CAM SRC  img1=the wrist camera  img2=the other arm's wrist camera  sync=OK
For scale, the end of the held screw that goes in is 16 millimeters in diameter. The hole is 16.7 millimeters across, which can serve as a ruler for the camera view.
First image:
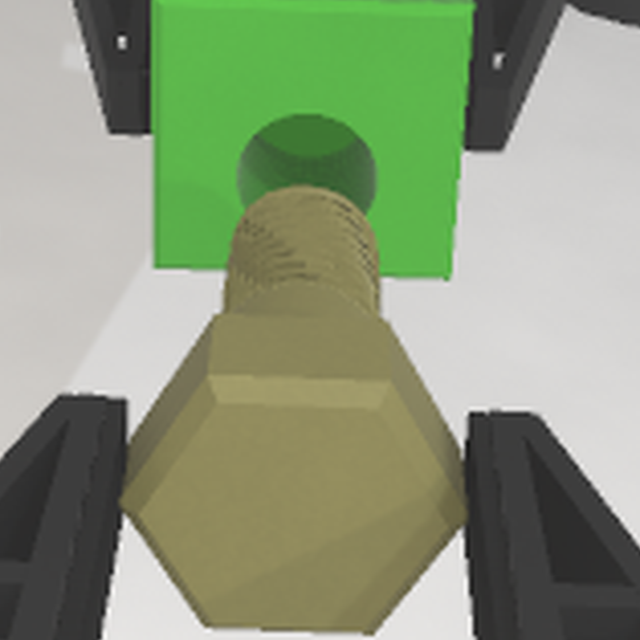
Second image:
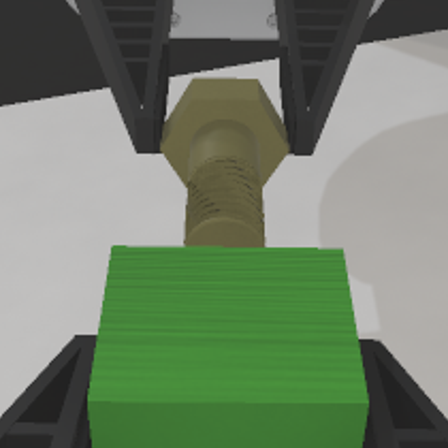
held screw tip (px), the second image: (224,252)
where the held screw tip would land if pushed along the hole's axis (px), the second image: (224,335)
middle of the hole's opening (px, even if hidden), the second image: (224,344)

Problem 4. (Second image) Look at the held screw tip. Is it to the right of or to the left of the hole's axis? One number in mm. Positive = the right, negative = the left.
0.0
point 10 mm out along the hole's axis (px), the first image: (305,215)
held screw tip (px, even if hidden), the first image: (304,251)
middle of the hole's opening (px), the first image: (306,180)
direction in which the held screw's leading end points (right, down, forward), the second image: [0.01, 0.63, -0.77]
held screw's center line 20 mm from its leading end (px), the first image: (300,342)
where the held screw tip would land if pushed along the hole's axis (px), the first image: (307,162)

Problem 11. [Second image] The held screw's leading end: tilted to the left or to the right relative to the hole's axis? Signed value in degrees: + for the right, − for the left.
0

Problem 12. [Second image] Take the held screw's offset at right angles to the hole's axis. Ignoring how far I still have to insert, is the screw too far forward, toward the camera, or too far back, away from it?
It's too far forward.

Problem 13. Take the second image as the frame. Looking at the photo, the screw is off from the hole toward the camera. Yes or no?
Yes
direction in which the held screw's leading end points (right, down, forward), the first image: [0.02, -0.49, 0.87]
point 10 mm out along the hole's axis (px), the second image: (224,307)
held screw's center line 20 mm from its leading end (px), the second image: (224,195)
